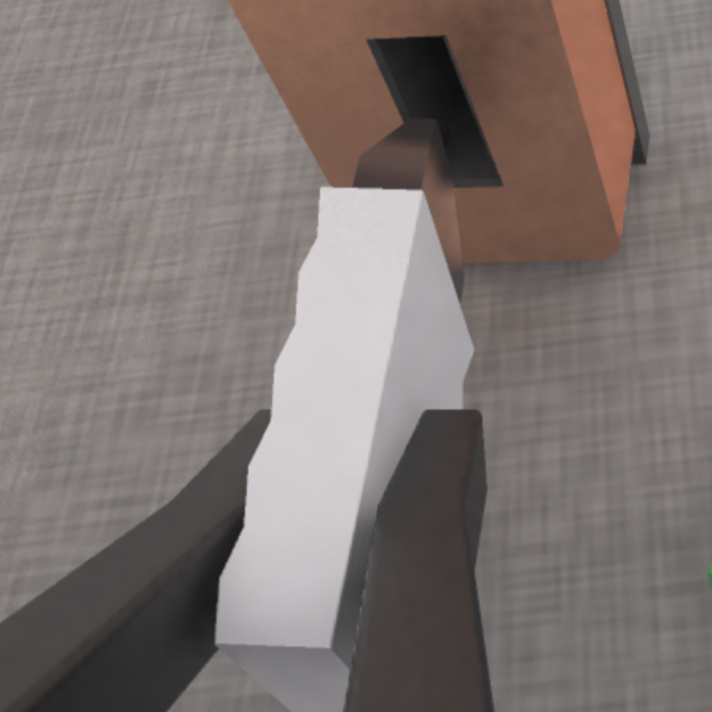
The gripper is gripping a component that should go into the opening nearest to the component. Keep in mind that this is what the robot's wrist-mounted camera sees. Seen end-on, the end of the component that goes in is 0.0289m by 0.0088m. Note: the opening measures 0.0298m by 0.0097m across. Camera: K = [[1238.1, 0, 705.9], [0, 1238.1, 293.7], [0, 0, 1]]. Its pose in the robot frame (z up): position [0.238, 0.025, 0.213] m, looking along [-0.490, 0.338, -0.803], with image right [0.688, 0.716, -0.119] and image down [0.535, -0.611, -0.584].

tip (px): (431, 146)
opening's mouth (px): (439, 117)
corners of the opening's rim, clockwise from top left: (374, 43), (441, 40), (496, 182), (437, 184)
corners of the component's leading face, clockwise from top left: (409, 118), (436, 119), (451, 172), (426, 172)
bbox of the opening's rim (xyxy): [374, 40, 496, 184]
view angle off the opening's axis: 48.6 deg
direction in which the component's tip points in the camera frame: [0.04, -0.84, 0.53]
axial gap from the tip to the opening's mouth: 6.0 mm
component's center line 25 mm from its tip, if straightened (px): (395, 286)
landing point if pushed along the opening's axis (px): (439, 116)
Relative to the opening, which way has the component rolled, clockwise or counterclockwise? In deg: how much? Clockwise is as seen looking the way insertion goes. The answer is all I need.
7.0 deg clockwise
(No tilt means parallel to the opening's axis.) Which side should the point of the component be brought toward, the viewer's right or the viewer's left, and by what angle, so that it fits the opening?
The viewer's right, 2.4°
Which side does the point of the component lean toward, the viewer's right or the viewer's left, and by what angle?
The viewer's left, 2.4°
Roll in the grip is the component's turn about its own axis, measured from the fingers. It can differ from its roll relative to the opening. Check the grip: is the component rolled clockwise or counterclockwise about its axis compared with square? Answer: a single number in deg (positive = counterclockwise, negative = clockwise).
0.0
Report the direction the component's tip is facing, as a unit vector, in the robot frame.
[-0.69, 0.72, 0.06]
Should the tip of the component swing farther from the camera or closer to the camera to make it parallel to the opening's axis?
farther
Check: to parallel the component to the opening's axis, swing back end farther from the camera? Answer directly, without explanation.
no
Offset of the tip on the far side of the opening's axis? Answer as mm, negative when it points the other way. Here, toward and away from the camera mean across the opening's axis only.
-0.3
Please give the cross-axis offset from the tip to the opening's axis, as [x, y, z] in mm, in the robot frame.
[0.0, 0.0, -0.3]
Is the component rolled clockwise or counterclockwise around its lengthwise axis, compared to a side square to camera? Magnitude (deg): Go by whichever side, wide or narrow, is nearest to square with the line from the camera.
17.6 deg counterclockwise
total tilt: 3.6 deg
